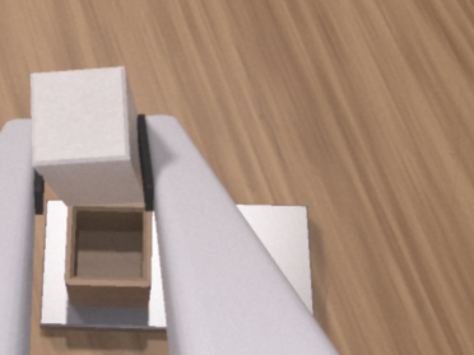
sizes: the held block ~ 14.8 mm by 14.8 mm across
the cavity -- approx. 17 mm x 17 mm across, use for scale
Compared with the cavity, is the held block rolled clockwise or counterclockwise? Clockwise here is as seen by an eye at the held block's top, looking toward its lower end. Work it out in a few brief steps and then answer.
Across its lower end, its midline runs from (68, 168) to (140, 163)
Matched to the cavity, that would run from (68, 166) to (140, 165)
So it's rolled about 3° counterclockwise
Answer: Counterclockwise
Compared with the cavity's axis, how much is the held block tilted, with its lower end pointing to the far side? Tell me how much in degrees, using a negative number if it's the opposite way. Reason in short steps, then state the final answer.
If it were straight, the held block would be seen about 21° from end-on
It's seen about 14° from end-on
Its top leans 21 - 14 = 7° to the near side, so its lower end points to the far side
Answer: 7
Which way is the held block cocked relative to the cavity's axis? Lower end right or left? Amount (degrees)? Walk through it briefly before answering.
Lower end at (104, 166)
30 mm back along its center line: (83, 124)
If it were straight, that would be at (101, 98)
The difference has a component of 18.6 px left
At about 6.31 px/mm, that's 18.6 / 6.31 = 2.9 mm
Its top leans asin(2.9 / 30) = 6° that way, so its lower end points right
Answer: 6° right
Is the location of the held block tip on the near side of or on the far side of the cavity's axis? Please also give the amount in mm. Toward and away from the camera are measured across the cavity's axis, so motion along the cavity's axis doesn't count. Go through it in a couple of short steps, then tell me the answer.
Lower end at (104, 166), cavity at (108, 242)
Gap along the axis ≈ 61.3 mm
Pushed straight in, it lands at (108, 255)
Its miss has a component of 13.1 px to the near side
Scale that way ≈ 3.93 px/mm
Offset = 13.1 / 3.93 = 3.3 mm
Answer: 3.3 mm to the near side
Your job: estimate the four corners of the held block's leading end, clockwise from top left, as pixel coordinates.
(67, 133), (138, 128), (142, 199), (69, 203)
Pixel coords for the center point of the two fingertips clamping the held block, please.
(91, 127)
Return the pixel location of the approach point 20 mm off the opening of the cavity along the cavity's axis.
(107, 217)
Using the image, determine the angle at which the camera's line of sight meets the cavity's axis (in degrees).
17
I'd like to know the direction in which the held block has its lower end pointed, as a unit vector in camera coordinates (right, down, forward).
[0.12, 0.28, 0.95]
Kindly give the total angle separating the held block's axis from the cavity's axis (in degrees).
10
